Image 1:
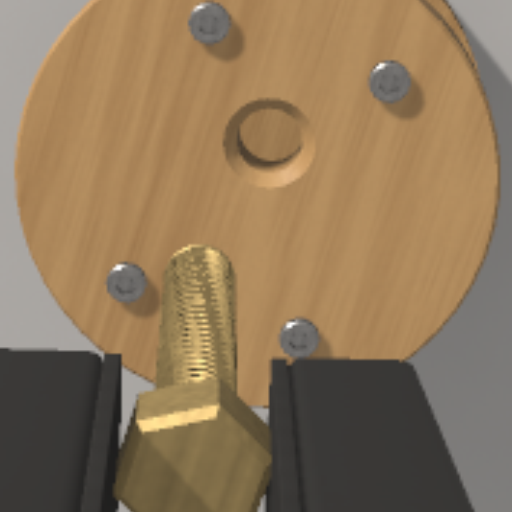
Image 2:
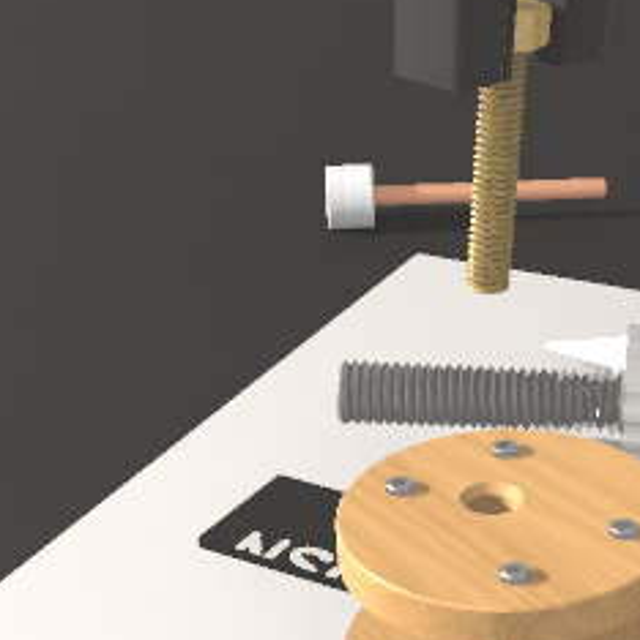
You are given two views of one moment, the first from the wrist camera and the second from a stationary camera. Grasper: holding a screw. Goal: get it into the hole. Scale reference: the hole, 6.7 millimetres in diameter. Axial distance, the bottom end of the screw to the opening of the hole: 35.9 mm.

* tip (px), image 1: [199, 275]
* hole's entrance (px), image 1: [269, 143]
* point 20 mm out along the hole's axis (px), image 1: [259, 194]
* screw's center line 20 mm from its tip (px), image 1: [196, 370]
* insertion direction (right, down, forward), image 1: [0.06, -0.28, 0.96]
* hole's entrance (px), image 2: [491, 497]
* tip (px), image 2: [487, 286]
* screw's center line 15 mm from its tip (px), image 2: [495, 179]
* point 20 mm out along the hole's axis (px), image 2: [490, 375]
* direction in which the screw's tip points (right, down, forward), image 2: [-0.08, 0.90, 0.43]
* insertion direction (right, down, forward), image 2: [0.00, 0.89, 0.45]
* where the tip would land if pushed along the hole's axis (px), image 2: [490, 516]
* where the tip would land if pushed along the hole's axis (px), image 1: [228, 170]

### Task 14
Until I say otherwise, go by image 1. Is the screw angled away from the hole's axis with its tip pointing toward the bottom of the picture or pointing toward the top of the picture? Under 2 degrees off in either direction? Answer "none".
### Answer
up

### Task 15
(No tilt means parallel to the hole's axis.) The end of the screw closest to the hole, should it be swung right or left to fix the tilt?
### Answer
It should be swung right.

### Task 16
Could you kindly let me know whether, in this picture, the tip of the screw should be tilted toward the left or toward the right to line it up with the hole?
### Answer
The tip should be tilted toward the right.

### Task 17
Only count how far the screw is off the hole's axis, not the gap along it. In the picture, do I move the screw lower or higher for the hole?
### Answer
Move it higher in the picture.
